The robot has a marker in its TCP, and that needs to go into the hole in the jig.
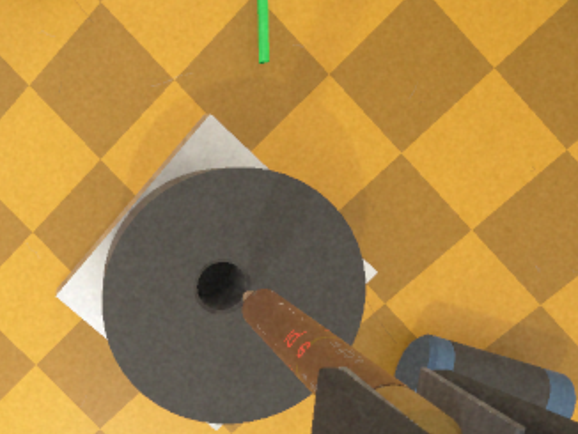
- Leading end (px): (244, 292)
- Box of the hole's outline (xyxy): [197, 262, 246, 310]
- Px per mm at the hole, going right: 2.7
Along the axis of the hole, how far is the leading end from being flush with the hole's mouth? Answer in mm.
Can't tell exactly when looking along the axis: roughly 0 to 18 mm. A side view would settle it.
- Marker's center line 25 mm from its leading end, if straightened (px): (259, 306)
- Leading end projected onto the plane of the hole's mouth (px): (244, 292)
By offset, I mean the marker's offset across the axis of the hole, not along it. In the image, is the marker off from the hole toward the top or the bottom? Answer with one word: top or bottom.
bottom
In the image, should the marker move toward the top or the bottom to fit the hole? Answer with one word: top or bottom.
top
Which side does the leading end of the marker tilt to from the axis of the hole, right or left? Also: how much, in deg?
0°
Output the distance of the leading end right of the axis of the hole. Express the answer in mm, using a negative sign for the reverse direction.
8
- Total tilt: 0°
